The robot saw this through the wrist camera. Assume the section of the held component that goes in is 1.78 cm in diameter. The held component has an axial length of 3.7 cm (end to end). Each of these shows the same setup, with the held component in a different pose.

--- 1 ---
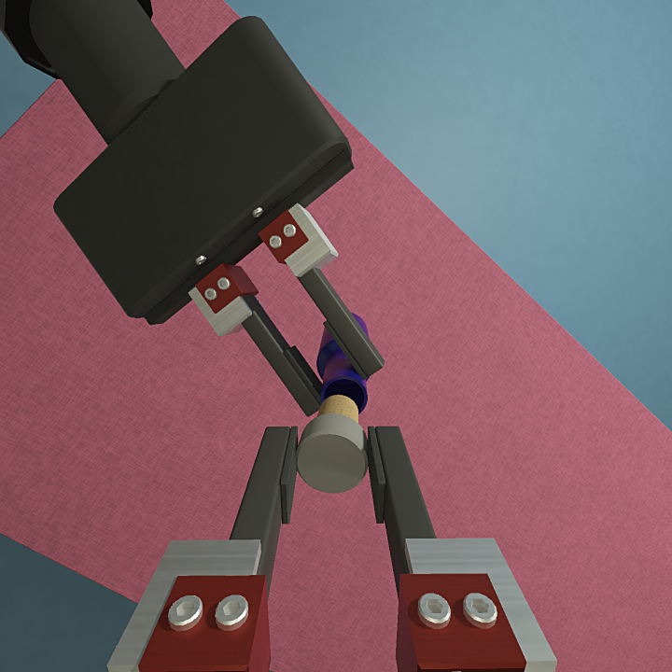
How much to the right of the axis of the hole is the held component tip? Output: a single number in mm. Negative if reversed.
-2.1
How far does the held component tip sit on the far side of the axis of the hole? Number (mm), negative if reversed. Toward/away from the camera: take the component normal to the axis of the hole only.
3.3
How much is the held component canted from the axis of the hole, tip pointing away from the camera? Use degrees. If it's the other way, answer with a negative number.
-0.4
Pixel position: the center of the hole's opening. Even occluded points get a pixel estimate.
(344, 397)

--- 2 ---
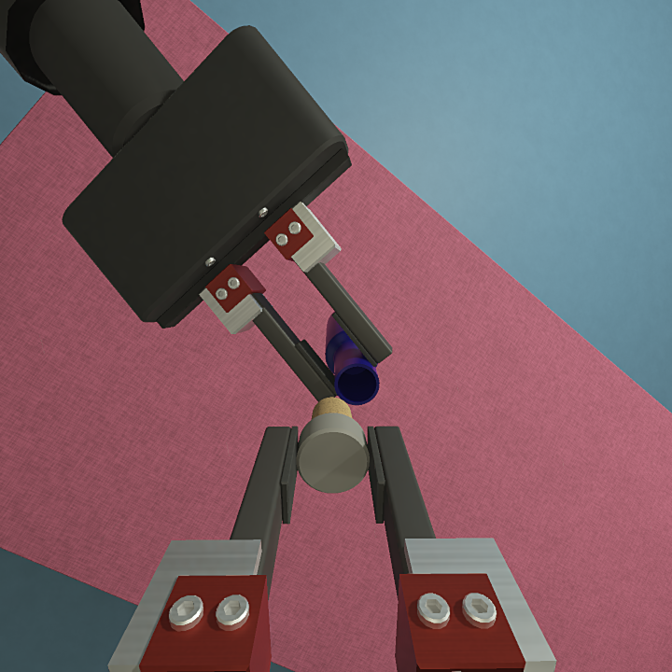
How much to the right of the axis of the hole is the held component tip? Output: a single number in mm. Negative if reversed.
-12.3
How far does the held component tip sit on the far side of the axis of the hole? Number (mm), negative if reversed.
6.2
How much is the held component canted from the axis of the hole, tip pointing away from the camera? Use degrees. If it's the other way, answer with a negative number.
2.1
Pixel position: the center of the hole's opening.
(357, 384)
